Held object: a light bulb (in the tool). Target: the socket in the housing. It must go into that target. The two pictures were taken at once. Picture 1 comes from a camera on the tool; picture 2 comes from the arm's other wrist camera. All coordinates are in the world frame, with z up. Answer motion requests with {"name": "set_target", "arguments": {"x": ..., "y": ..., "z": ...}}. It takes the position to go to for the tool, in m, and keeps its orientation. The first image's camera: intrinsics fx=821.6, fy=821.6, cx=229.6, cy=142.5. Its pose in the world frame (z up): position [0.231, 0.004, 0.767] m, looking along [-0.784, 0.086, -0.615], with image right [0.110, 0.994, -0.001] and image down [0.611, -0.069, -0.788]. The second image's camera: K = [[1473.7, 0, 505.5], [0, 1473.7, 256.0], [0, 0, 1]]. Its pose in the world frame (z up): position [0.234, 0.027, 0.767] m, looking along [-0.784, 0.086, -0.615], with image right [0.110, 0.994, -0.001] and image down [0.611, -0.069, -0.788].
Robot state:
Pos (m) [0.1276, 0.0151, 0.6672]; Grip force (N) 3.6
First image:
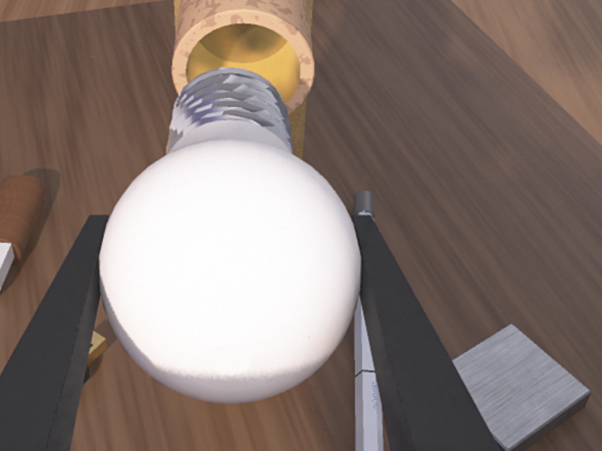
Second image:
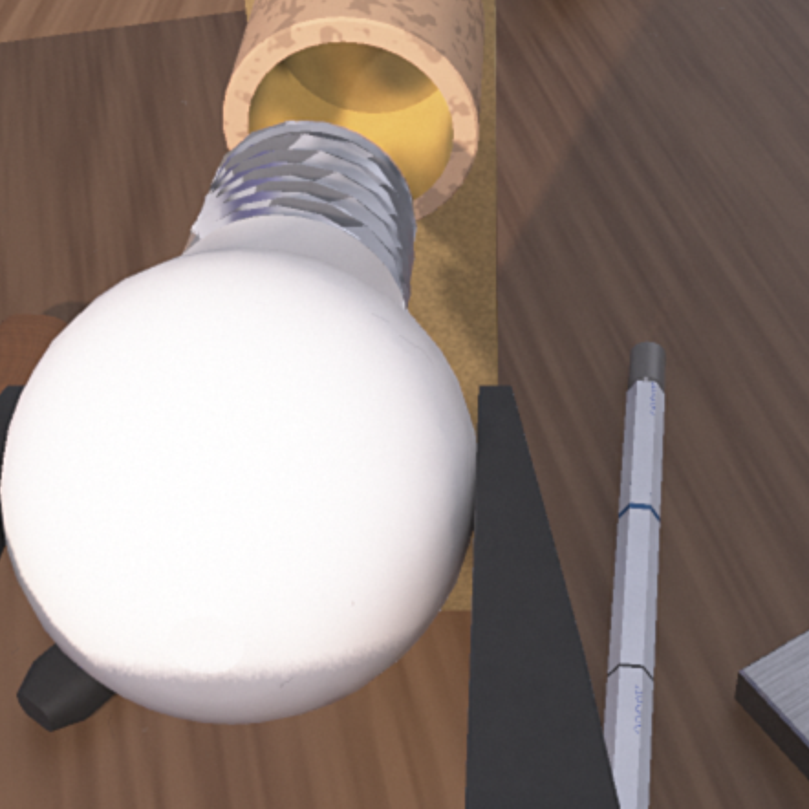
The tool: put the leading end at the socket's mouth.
{"name": "set_target", "arguments": {"x": 0.1102, "y": 0.0201, "z": 0.6673}}
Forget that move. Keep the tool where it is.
{"name": "set_target", "arguments": {"x": 0.1276, "y": 0.0151, "z": 0.6672}}
